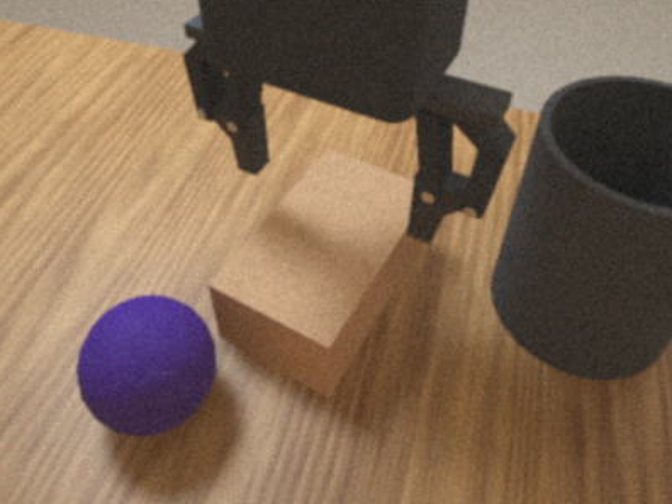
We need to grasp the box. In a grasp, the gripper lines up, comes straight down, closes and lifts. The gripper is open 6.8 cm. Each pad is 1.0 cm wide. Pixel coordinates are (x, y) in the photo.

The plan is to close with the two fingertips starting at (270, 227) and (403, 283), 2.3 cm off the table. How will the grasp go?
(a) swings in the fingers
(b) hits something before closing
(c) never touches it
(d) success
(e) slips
d
